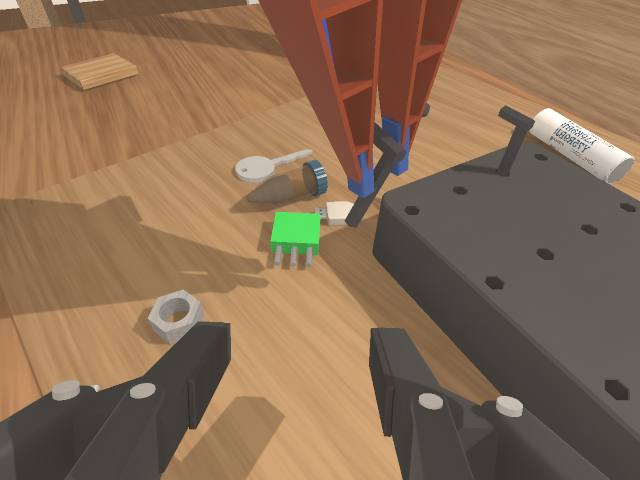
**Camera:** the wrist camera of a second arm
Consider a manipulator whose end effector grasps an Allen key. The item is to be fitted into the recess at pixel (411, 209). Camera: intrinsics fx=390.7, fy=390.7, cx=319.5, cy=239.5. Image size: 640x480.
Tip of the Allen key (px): (351, 222)
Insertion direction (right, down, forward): [-0.03, 0.71, 0.71]
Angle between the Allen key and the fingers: 29°
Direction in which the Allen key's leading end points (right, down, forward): [-0.36, 0.67, 0.65]
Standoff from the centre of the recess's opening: 8.4 mm
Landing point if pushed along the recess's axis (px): (349, 237)

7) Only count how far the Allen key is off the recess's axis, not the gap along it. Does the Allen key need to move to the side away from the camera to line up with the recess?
Yes

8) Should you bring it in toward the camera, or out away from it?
Out away from it

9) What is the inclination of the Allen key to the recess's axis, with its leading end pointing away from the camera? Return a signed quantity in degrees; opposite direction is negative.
-6

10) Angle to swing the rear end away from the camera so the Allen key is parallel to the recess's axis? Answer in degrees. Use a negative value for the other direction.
-6

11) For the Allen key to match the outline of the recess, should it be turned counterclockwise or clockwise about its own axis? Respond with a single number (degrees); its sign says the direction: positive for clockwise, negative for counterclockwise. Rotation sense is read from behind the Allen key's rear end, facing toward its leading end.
7

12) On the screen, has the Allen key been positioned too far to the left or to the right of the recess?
It has been positioned too far to the left.

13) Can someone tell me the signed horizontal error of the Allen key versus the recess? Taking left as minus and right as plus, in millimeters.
-24.4 mm

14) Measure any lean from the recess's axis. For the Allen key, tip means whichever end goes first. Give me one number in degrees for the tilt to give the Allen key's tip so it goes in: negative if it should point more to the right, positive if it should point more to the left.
-19°

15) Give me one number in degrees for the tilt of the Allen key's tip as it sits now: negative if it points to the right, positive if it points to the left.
+19°
